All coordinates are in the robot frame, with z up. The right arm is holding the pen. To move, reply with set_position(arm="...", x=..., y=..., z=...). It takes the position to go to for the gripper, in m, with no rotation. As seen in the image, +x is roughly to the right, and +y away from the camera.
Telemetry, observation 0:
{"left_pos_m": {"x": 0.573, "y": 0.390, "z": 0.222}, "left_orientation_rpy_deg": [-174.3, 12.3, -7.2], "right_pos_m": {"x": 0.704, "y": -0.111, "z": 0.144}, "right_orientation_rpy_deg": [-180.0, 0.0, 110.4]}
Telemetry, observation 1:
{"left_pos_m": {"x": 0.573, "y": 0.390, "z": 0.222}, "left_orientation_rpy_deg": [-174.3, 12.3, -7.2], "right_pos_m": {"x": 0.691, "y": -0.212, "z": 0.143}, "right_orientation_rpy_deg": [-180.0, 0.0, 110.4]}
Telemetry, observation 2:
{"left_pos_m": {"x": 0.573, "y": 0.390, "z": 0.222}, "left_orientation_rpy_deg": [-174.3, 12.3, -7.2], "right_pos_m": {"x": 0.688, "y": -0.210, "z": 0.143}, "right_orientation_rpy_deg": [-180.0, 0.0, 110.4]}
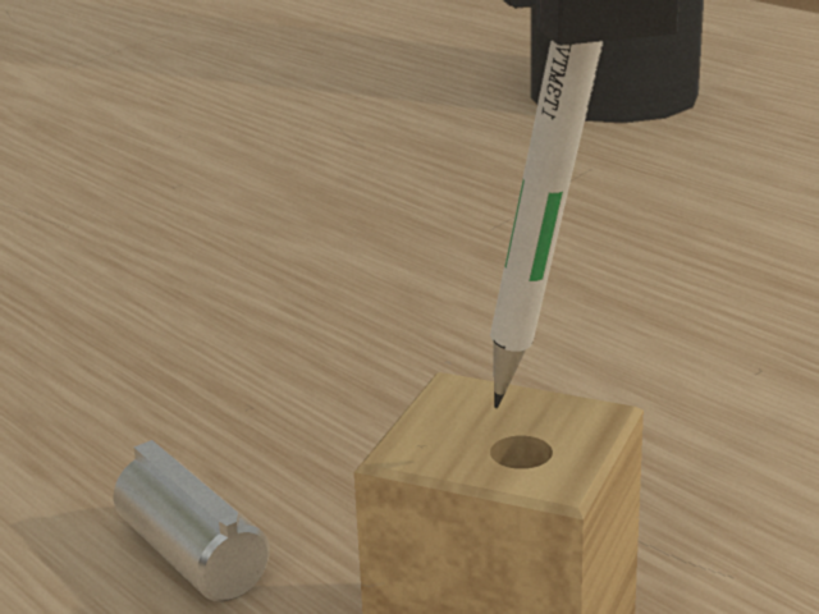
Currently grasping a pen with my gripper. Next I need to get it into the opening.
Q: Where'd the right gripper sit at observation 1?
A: {"x": 0.691, "y": -0.212, "z": 0.143}
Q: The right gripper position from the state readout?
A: {"x": 0.688, "y": -0.210, "z": 0.143}
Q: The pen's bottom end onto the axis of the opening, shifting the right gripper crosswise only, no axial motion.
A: set_position(arm="right", x=0.692, y=-0.208, z=0.143)
